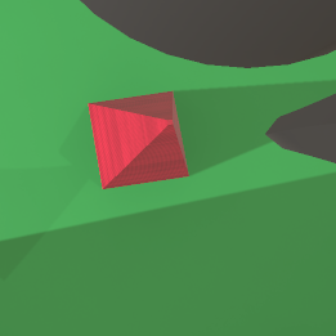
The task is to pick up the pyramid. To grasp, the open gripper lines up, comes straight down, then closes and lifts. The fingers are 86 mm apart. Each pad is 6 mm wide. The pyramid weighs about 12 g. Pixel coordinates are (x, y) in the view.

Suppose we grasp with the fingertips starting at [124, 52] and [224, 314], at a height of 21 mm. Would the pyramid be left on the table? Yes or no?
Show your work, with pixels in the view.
Way in: clear.
The fingers overlap it by 22 mm from their tips.
Width at the pads: 17 mm
Once gripped, the pads press on it about 20° from head-on.
Weight: about 12 g
Center of mass: [145, 135], 1 mm horizontally from the middle of where it's gripped
The pads can hold that.
Answer: No
